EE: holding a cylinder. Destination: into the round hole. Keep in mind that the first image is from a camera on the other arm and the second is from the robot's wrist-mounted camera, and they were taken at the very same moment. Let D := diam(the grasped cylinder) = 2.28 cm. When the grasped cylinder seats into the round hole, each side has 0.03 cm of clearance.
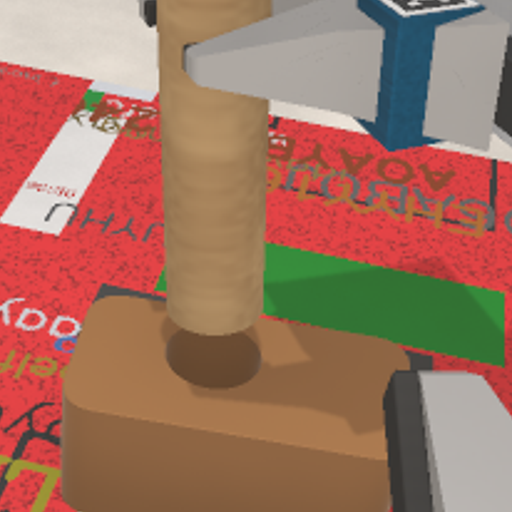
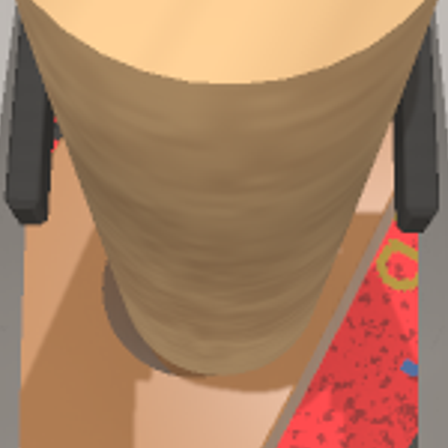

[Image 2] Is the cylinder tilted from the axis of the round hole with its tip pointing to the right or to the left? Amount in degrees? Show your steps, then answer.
Tip at x=220, y=279
50 mm back along its center line: x=222, y=155
If it were straight, that would be at x=164, y=203
The difference has a component of 57.7 px to the right
At about 12.59 px/mm, that's 57.7 / 12.59 = 4.6 mm
Its rear end leans asin(4.6 / 50) = 5° that way, so its tip points to the left
So: 5° left
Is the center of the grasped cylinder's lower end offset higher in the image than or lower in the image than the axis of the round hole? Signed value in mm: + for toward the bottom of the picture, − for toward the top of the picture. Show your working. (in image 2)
Tip at x=220, y=279, round hole at x=194, y=286
Gap along the axis ≈ 11.8 mm
Pushed straight in, it lands at x=229, y=290
Its miss has a component of 4.9 px toward the bottom of the picture
Scale that way ≈ 7.79 px/mm
Offset = 4.9 / 7.79 = 0.6 mm
So: 0.6
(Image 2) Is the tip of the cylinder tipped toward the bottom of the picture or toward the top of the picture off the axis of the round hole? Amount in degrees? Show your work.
Tip at x=220, y=279
50 mm back along its center line: x=222, y=155
If it were straight, that would be at x=164, y=203
The difference has a component of 48.3 px toward the top of the picture
At about 12.27 px/mm, that's 48.3 / 12.27 = 3.9 mm
Its rear end leans asin(3.9 / 50) = 4° that way, so its tip points toward the bottom of the picture
So: 4° down
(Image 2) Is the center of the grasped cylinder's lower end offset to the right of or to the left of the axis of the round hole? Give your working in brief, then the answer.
Tip at x=220, y=279, round hole at x=194, y=286
Gap along the axis ≈ 11.8 mm
Pushed straight in, it lands at x=229, y=290
Its miss has a component of 34.7 px to the right
Scale that way ≈ 7.96 px/mm
Offset = 34.7 / 7.96 = 4.4 mm
So: Right
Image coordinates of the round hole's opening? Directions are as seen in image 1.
x=213, y=354
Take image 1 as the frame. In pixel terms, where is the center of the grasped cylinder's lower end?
x=214, y=306
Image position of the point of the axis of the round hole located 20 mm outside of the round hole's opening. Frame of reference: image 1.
x=222, y=290
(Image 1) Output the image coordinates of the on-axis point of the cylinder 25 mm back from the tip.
x=214, y=215
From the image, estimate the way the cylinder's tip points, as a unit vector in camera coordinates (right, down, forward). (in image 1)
[0.01, 0.81, 0.59]
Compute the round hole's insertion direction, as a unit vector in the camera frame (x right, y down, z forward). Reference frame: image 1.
[-0.09, 0.77, 0.63]
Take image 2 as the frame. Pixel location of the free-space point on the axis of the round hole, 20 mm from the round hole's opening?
x=174, y=265
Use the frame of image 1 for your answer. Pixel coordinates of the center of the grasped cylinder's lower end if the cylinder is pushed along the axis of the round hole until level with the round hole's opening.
x=209, y=342
